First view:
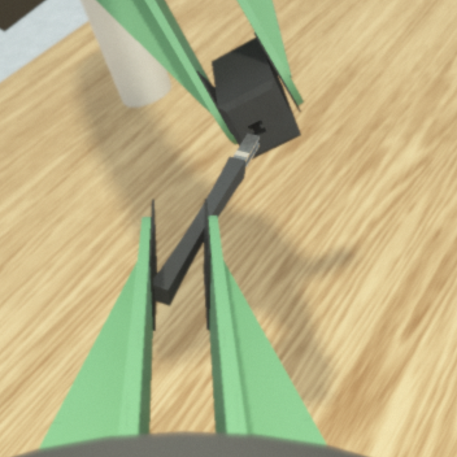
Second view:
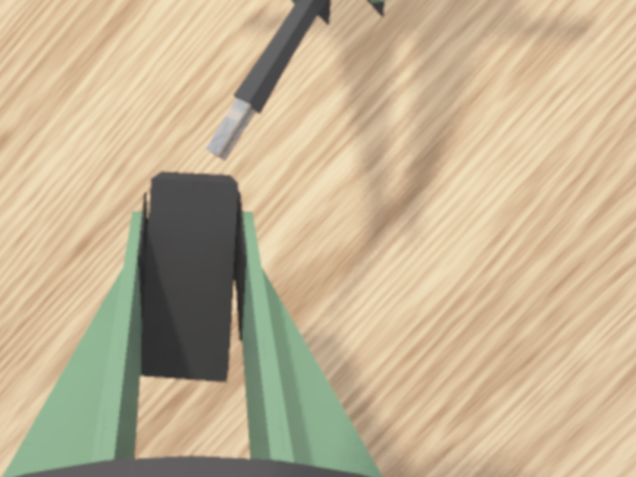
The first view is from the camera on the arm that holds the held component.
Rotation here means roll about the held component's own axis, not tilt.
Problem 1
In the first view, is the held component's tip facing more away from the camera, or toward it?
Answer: away
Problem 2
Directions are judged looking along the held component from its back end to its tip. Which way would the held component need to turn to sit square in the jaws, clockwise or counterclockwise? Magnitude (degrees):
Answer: clockwise, 3 degrees
